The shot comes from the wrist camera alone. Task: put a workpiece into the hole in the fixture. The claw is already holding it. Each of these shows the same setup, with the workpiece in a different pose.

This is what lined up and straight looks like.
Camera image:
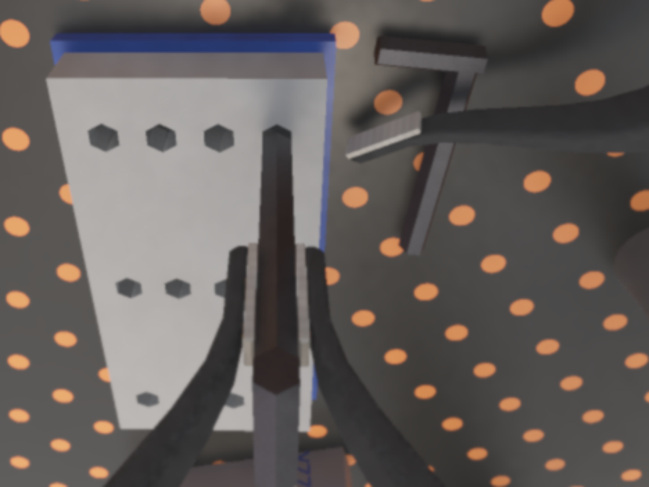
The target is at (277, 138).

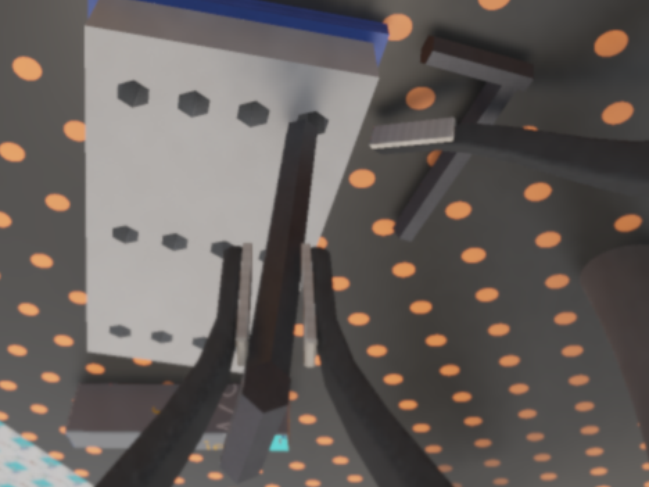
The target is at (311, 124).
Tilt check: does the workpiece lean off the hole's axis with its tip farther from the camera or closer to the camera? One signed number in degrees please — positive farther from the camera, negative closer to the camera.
+1
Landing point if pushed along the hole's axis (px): (301, 124)

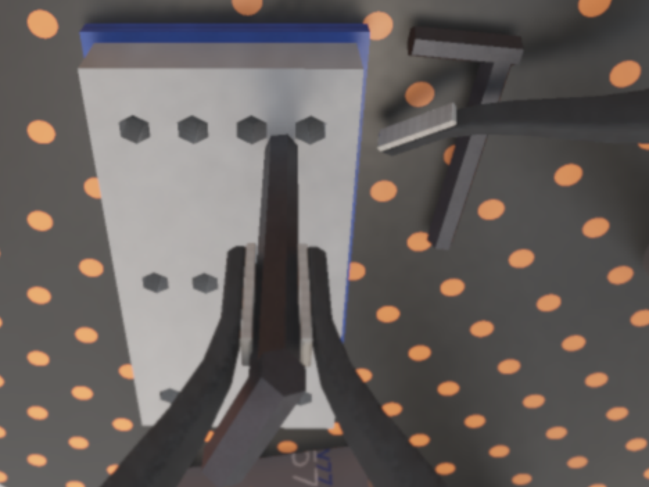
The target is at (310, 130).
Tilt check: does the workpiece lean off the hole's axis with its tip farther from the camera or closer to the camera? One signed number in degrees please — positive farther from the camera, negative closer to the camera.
0
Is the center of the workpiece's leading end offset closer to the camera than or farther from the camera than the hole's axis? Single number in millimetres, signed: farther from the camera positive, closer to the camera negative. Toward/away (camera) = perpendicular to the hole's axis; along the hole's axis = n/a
+2.6
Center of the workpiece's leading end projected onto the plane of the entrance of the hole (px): (281, 140)

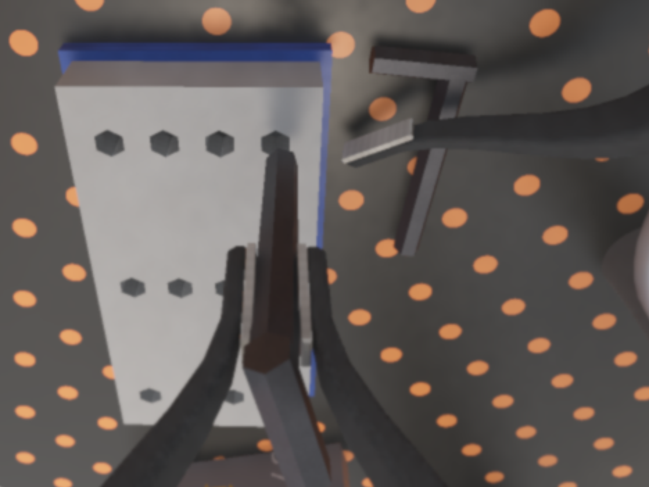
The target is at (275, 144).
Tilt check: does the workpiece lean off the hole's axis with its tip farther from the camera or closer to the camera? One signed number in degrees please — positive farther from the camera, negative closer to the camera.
+7
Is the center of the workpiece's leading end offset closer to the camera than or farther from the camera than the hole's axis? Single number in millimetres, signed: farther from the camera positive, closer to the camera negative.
-0.5
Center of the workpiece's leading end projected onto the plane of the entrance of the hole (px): (282, 142)

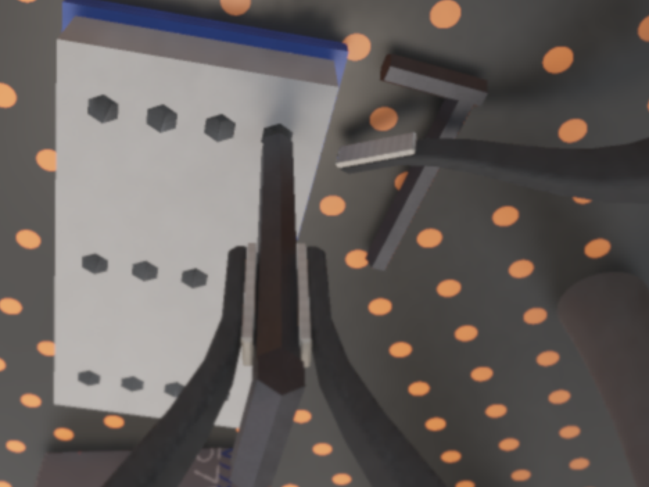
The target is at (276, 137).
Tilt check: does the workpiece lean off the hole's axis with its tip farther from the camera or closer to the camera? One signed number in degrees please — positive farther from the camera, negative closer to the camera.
0
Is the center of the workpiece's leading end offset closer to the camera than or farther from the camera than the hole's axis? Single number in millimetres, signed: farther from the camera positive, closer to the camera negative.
-0.2
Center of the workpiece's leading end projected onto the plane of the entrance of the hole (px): (277, 136)

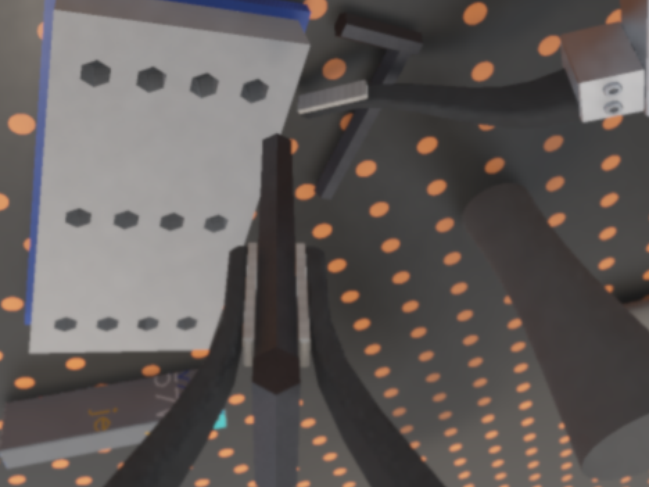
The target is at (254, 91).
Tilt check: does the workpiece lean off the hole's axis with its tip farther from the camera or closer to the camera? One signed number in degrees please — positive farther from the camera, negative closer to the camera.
+9
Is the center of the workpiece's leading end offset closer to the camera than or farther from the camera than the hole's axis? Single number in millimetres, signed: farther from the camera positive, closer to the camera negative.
-1.9
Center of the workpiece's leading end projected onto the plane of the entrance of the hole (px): (257, 84)

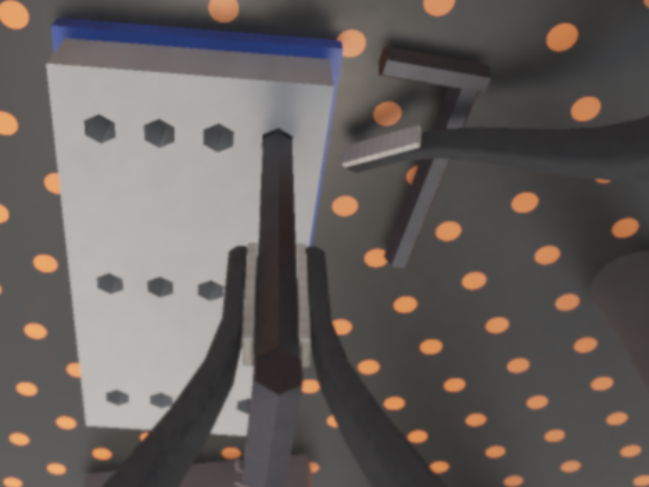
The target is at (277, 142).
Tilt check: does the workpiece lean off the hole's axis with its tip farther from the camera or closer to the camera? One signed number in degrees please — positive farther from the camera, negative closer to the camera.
0
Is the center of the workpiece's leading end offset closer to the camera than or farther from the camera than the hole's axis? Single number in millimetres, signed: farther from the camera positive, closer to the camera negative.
+0.2
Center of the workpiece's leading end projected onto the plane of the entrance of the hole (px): (277, 143)

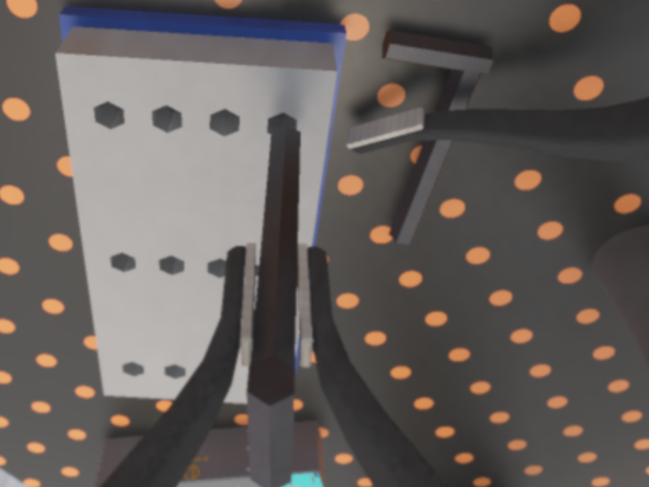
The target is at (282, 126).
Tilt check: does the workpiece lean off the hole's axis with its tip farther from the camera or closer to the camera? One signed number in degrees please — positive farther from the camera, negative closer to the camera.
-1
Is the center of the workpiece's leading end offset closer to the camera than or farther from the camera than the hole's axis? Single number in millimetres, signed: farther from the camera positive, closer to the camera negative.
-1.2
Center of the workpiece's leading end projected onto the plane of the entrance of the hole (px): (285, 122)
